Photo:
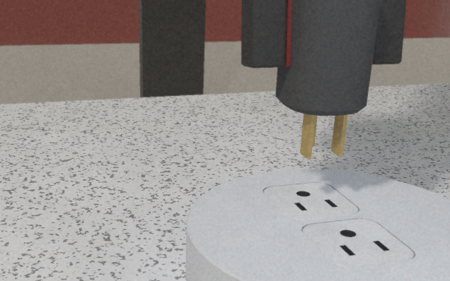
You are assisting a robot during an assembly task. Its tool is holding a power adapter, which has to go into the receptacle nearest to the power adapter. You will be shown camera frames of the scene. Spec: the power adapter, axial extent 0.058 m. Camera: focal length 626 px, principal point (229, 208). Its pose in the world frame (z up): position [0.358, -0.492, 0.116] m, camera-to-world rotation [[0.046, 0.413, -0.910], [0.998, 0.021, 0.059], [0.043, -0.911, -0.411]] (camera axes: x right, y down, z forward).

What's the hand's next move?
It's lined up and straight, so guide it straight in.
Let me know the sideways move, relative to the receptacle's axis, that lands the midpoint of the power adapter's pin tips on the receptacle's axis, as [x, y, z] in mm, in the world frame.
[0.1, 0.0, 0.0]
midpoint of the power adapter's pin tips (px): (314, 150)
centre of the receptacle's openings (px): (309, 199)
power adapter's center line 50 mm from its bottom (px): (329, 10)
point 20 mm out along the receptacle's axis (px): (315, 150)
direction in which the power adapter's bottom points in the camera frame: [-0.04, 0.91, 0.41]
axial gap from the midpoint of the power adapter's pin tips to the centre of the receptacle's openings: 20 mm
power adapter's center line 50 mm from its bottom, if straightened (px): (329, 10)
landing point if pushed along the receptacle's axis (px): (309, 199)
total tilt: 0°
